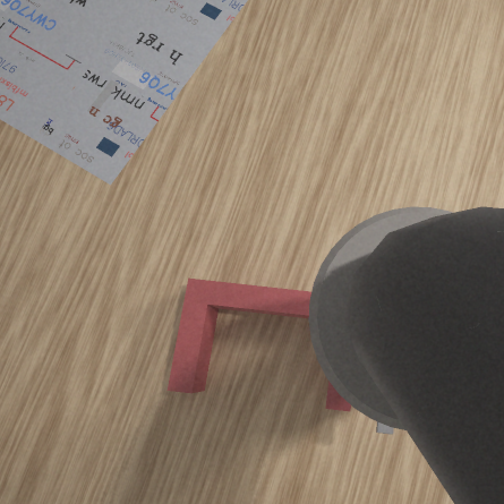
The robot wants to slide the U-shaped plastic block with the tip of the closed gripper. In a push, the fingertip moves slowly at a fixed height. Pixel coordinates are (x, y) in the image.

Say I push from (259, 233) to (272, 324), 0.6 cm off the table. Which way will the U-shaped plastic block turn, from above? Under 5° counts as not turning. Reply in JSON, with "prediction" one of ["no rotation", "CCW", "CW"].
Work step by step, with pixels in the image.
In the image, it goes mostly down.
The center of mass is at (272, 328).
The push's line passes through the center of mass.
Pushing down, through the center of mass, slides it with almost no turn.
Answer: {"prediction": "no rotation"}
